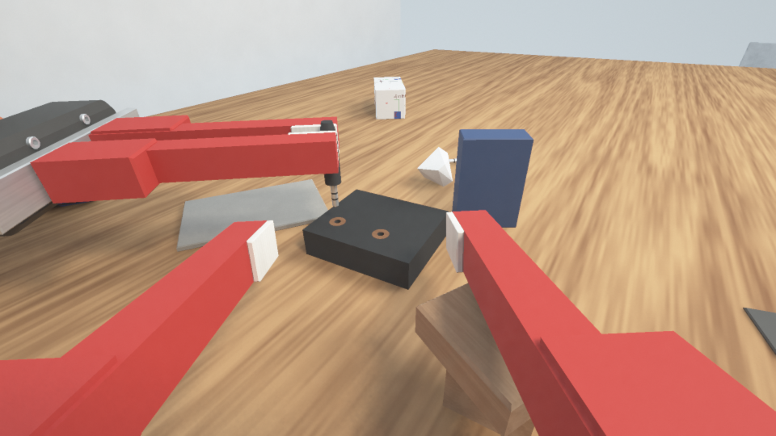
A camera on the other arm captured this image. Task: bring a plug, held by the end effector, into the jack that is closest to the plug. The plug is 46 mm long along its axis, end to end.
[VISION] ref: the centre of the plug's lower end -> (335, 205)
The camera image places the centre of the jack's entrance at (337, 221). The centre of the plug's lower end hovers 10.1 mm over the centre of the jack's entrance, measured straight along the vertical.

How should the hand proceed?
It's lined up and straight, so push it straight in.
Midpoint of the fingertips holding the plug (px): (337, 142)
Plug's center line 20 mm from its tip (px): (332, 171)
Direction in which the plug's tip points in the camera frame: [0.02, 0.85, 0.52]
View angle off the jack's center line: 59°
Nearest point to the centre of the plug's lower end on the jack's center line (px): (335, 205)
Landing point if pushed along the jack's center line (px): (337, 221)
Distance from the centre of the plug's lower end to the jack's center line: 0 mm
